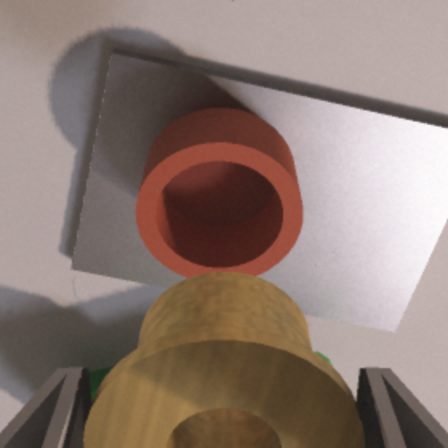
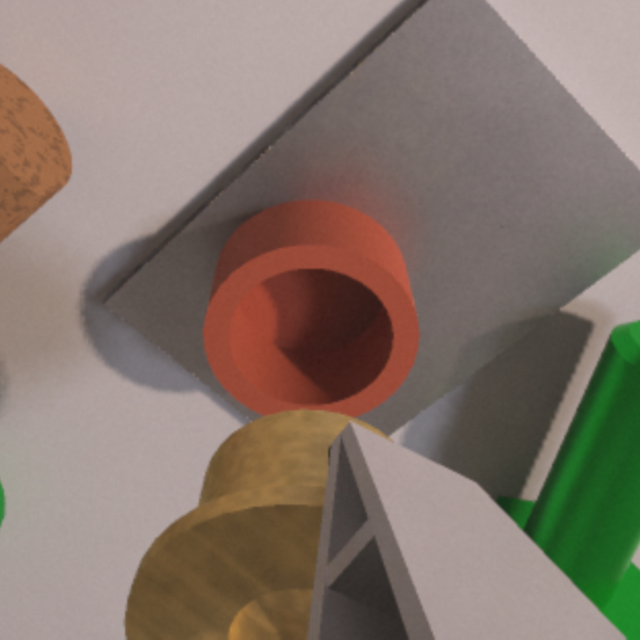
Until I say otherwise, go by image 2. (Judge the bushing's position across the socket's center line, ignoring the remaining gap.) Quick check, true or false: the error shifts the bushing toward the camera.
True
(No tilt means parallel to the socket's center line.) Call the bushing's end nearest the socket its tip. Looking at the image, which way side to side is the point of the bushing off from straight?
Right
